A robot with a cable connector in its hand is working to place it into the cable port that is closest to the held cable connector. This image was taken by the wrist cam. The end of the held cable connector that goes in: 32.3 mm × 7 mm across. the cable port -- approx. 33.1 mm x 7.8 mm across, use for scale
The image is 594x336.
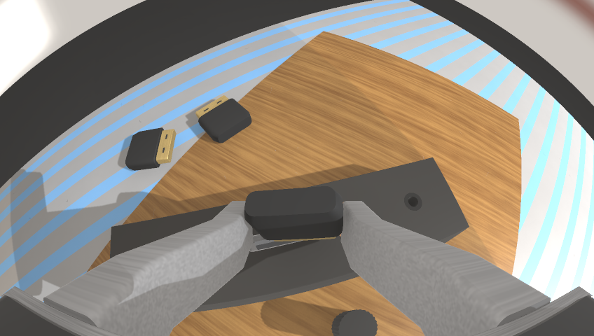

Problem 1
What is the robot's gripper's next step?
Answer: Swing the cable connector's tail end 9° to the right, pivoting on its lower end. Turn it 14° anticlockwise, as seen from its tail end. Shift the cable connector 12.8 mm to the left and 0.6 mm nearer to the camera. Then push it straight in.
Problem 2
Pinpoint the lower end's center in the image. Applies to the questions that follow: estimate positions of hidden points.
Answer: x=304, y=233
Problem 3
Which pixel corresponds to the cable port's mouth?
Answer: x=279, y=237
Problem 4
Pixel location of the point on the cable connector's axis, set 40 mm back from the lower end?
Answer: x=289, y=203
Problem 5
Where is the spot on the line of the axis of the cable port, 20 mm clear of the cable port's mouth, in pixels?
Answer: x=276, y=224
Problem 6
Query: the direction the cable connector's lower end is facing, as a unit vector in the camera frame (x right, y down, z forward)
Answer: [0.16, 0.51, 0.85]
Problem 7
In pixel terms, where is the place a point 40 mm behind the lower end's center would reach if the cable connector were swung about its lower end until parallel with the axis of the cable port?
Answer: x=307, y=199
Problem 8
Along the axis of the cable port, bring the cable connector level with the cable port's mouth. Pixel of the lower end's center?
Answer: x=304, y=235
